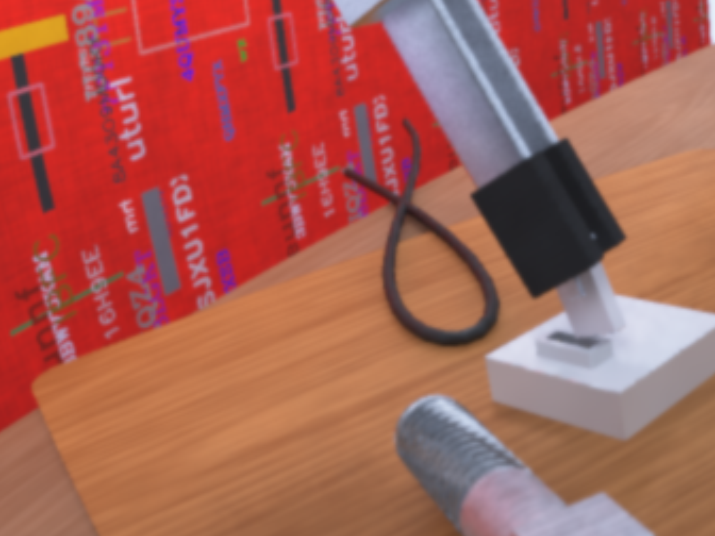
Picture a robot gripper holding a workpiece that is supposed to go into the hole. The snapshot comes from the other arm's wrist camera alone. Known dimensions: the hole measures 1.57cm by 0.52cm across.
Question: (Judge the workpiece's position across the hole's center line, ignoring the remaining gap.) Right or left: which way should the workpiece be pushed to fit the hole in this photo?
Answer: It should be pushed to the left.
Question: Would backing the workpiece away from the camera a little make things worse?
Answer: No
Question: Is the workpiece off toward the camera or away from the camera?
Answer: toward the camera
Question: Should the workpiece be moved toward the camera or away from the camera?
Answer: away from the camera
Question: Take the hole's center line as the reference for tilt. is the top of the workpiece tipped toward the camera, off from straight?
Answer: no
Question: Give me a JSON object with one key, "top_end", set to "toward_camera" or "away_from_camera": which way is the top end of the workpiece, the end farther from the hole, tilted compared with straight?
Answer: {"top_end": "away_from_camera"}
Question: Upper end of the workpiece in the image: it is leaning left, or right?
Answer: left
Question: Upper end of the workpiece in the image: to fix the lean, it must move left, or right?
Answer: right
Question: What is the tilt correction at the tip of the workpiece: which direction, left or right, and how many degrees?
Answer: Left, 15°
